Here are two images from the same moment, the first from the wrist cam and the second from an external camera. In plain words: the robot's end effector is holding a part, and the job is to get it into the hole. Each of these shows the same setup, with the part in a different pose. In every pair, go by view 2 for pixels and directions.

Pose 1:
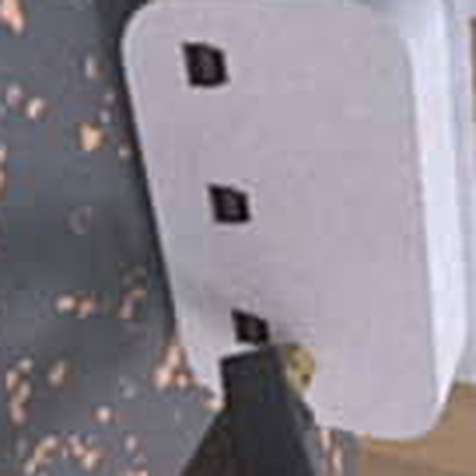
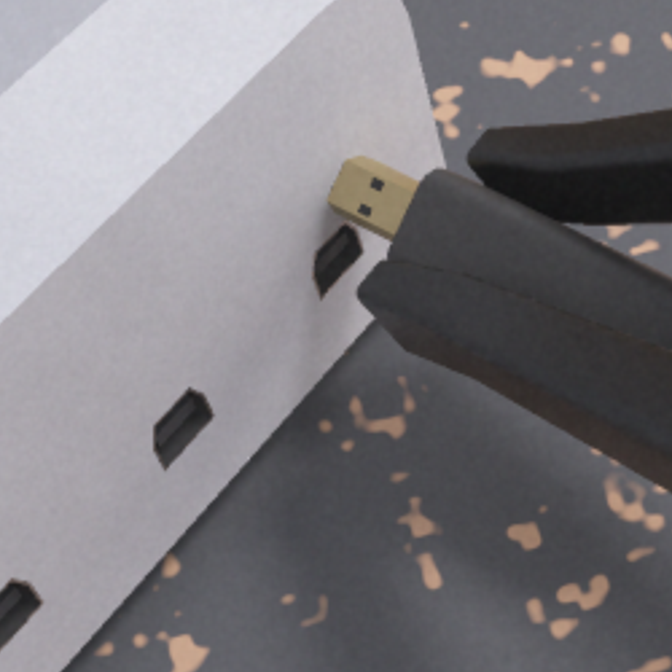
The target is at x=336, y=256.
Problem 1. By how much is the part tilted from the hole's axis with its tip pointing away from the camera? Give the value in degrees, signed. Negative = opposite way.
0
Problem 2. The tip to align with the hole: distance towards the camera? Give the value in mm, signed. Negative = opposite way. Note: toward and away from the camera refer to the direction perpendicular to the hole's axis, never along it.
-6
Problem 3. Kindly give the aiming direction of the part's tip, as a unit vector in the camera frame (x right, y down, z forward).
[-0.86, -0.40, 0.31]

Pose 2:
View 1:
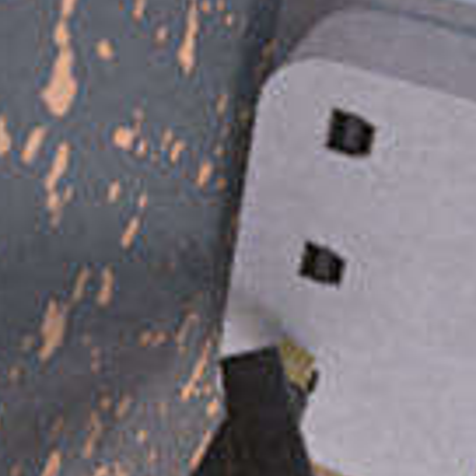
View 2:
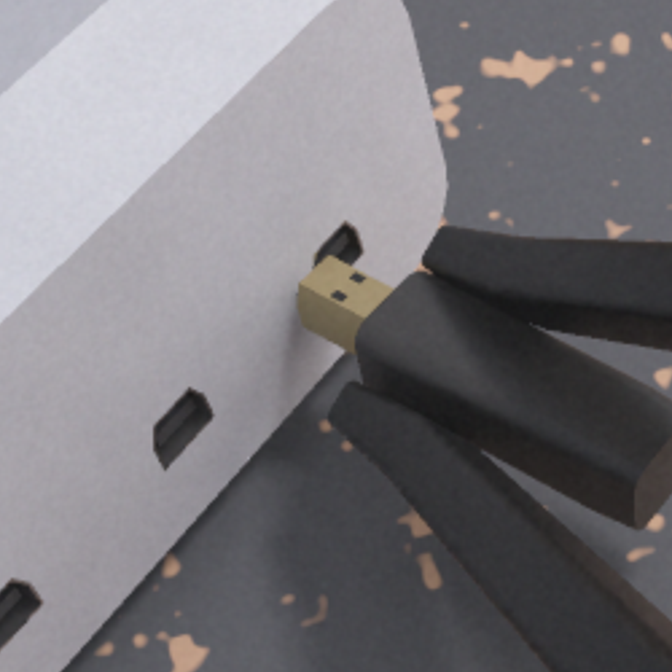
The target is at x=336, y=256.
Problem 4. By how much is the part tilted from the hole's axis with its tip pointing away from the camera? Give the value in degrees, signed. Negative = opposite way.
0
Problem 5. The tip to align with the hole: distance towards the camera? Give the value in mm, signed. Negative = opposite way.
-1
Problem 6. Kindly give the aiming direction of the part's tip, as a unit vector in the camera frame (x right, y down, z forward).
[-0.86, -0.41, 0.32]

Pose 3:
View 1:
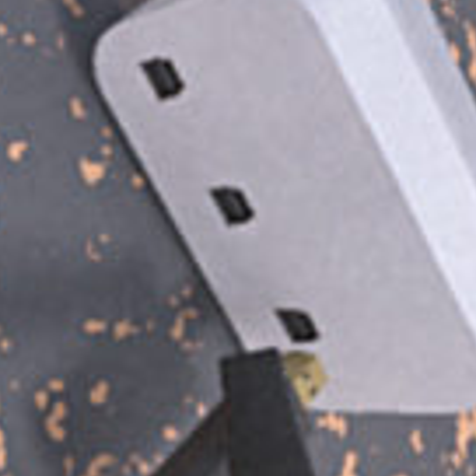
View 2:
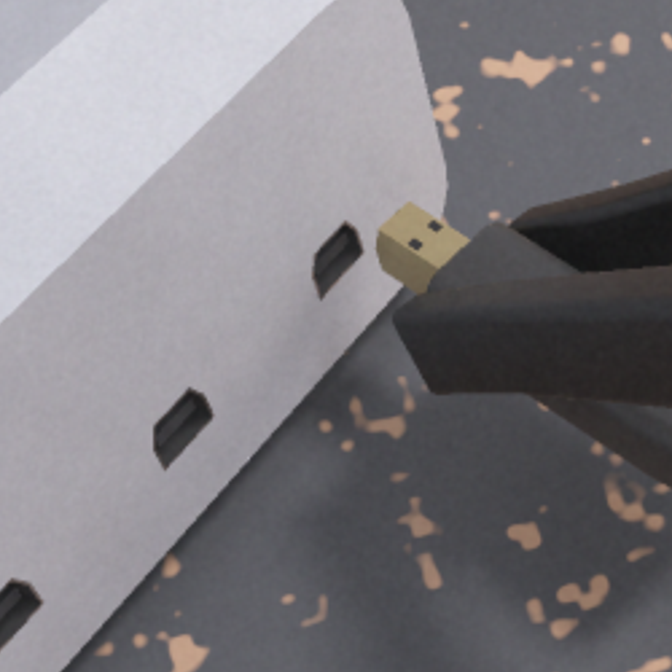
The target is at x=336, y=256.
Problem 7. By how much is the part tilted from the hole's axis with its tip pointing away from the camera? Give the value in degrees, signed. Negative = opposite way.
3
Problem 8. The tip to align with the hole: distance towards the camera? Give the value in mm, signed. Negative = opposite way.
0
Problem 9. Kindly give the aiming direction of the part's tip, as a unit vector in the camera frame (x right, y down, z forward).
[-0.80, -0.47, 0.37]
